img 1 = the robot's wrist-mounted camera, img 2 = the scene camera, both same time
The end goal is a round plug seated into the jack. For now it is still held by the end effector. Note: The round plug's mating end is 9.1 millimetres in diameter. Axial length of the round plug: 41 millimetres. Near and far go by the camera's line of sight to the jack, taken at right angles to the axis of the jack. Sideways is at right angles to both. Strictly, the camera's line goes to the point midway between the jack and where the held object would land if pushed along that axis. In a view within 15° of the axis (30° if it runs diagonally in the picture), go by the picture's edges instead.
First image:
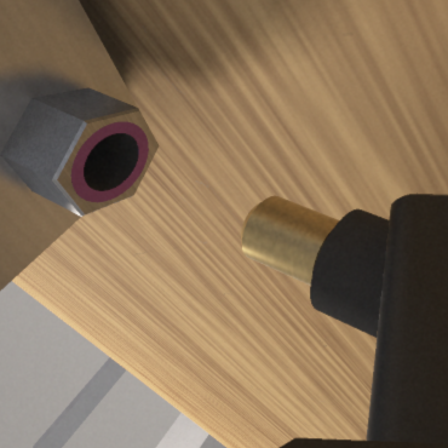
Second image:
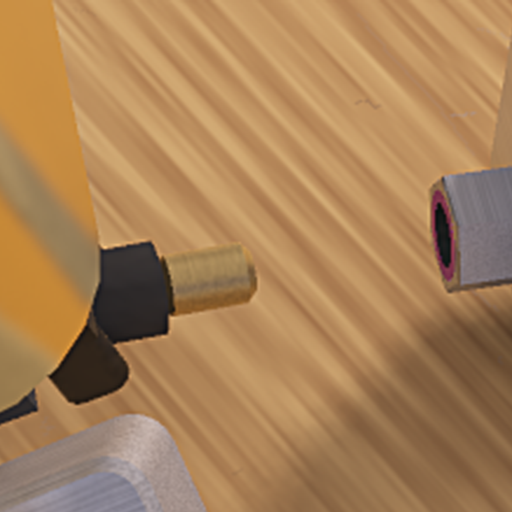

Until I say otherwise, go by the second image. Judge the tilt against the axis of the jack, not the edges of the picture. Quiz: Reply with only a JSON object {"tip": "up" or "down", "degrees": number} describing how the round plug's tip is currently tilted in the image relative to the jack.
{"tip": "up", "degrees": 2}

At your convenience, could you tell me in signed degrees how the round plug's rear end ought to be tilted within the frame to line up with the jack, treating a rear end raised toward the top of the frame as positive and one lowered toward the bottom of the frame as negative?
+2°

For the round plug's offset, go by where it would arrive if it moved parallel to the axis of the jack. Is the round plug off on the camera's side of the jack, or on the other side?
the camera's side

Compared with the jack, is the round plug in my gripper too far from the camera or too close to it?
It's too close to the camera.
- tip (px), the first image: (257, 223)
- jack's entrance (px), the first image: (112, 161)
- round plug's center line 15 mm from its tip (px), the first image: (347, 261)
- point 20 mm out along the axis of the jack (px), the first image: (210, 206)
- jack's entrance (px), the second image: (443, 235)
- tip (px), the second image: (251, 271)
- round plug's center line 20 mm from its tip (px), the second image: (117, 295)
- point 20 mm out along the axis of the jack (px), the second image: (310, 254)
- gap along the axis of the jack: 29.2 mm
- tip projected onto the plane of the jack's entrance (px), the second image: (445, 243)
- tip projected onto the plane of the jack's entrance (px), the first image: (107, 155)
